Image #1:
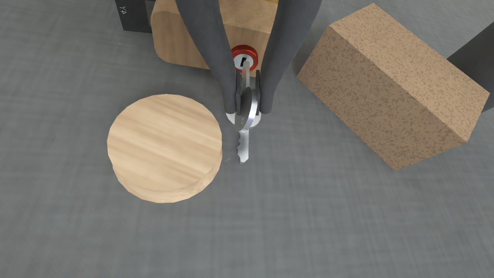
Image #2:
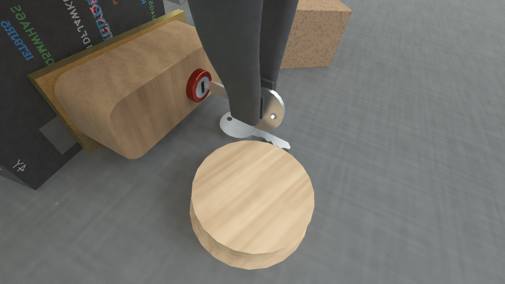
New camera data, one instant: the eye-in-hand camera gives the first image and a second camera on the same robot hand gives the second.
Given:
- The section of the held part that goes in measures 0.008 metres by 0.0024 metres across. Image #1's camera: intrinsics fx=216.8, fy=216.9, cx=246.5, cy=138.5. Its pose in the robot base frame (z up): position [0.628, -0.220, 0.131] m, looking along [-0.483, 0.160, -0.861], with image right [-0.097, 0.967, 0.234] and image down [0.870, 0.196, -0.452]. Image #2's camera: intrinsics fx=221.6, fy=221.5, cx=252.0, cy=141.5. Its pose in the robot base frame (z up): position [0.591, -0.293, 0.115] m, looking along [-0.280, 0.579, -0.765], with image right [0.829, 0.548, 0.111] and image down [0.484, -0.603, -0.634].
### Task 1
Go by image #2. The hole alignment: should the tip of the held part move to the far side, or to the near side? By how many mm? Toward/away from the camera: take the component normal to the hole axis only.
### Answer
1 mm to the far side
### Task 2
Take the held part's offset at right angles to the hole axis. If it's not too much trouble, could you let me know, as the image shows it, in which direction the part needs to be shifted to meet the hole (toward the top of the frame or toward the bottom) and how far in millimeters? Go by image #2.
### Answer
Toward the bottom of the frame, 2 mm
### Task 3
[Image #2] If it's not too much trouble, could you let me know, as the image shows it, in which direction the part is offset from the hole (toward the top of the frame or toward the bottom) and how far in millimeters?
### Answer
Toward the top of the frame, 2 mm
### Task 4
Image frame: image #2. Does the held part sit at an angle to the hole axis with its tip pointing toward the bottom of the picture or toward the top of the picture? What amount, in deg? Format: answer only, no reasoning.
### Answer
0°
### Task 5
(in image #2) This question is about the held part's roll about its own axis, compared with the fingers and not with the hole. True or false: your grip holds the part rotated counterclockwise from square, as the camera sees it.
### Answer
False
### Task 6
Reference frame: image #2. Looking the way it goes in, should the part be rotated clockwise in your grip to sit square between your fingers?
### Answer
No
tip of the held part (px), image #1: (245, 62)
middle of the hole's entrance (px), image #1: (243, 62)
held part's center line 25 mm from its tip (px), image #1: (245, 91)
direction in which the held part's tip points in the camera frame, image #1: [0.00, -0.89, 0.46]
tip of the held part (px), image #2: (206, 84)
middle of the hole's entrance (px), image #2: (202, 87)
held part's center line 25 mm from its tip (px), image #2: (241, 100)
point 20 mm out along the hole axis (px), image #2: (230, 99)
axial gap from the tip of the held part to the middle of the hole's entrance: 2 mm
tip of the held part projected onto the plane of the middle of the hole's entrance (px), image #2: (203, 83)
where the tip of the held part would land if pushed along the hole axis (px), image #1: (245, 60)
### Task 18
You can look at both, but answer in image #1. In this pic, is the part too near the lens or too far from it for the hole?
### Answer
Too near
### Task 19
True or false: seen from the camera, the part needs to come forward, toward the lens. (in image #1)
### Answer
False
